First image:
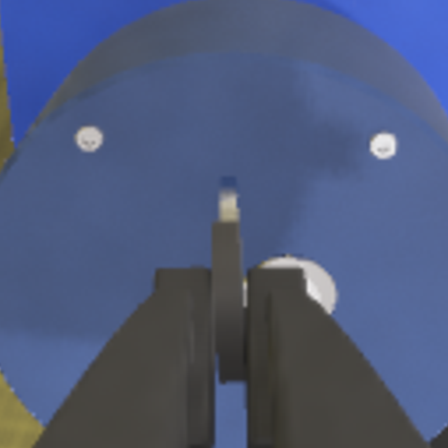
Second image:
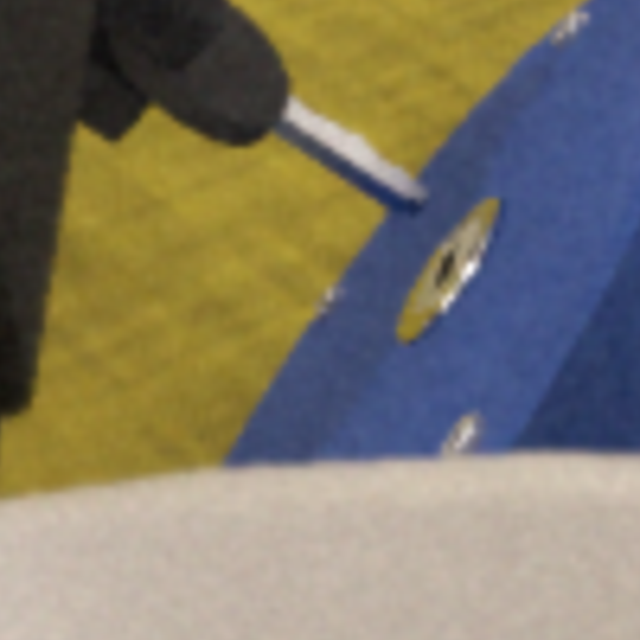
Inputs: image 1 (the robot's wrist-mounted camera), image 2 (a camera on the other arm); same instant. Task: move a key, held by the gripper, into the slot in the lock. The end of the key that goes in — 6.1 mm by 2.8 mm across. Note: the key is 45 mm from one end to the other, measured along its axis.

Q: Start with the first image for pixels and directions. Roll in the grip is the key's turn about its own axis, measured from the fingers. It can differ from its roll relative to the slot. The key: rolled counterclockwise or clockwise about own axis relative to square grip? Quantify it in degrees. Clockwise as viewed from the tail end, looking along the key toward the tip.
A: Can't tell exactly from this view: somewhere between 14° clockwise and 18° counterclockwise. I'd look again from closer, or from another side.

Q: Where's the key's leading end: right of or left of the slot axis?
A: left

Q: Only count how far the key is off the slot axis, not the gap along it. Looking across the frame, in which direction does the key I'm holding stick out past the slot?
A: To the left.

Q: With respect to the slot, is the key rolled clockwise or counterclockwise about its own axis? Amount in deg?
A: Hard to tell from this view: probably between 20° clockwise and 11° counterclockwise. I'd look again from closer, or from another side.

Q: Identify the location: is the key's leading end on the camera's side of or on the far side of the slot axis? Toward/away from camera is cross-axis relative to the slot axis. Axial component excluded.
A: camera's side

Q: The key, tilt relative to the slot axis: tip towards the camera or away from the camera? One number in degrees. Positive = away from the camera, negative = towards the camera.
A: -8

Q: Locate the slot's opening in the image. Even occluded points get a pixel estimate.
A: (288, 299)

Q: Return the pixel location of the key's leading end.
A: (229, 180)

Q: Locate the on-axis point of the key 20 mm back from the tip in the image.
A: (229, 248)

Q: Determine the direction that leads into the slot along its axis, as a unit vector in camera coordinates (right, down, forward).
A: [0.07, -0.59, 0.80]

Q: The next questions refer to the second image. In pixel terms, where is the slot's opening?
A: (446, 267)

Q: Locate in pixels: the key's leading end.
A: (422, 204)

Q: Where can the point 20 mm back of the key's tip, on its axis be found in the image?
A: (289, 116)

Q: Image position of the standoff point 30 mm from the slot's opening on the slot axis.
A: (223, 112)

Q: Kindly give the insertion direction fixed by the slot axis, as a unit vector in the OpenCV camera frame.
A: [0.80, 0.58, 0.14]

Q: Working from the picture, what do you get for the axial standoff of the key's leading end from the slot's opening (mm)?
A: 0.7 mm

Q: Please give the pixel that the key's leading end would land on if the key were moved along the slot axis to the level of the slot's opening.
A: (427, 207)

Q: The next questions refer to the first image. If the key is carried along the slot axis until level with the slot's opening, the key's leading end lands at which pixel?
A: (229, 179)
